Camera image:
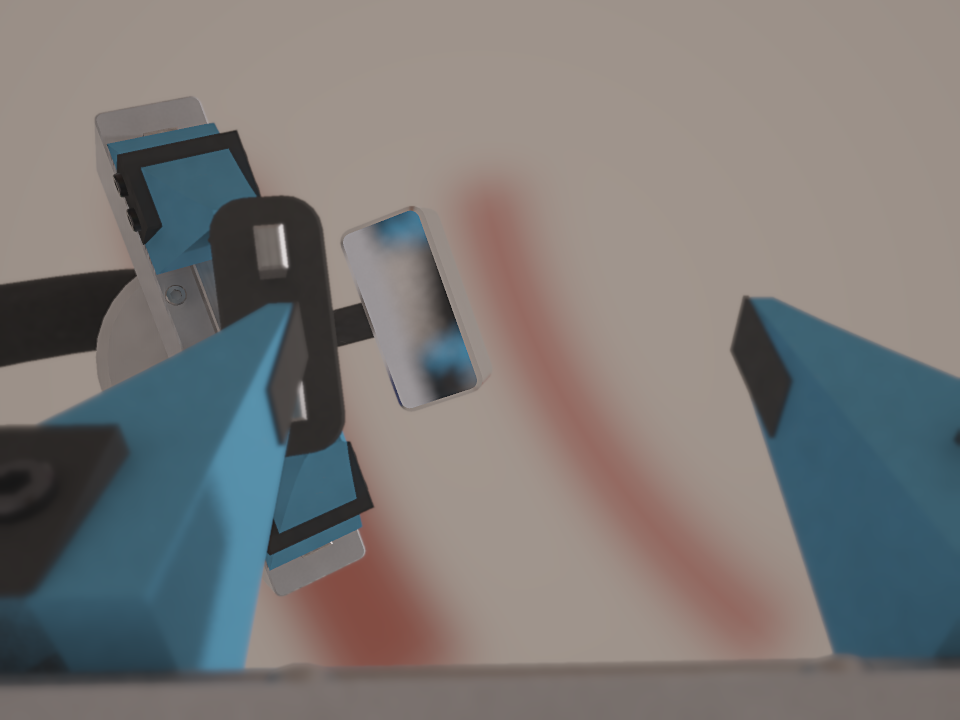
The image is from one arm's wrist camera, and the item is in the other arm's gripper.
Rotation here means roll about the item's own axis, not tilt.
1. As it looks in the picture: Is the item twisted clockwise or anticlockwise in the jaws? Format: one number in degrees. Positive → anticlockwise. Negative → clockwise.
-13
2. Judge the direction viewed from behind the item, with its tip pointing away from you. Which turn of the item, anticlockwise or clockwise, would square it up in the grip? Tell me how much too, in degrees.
13° clockwise
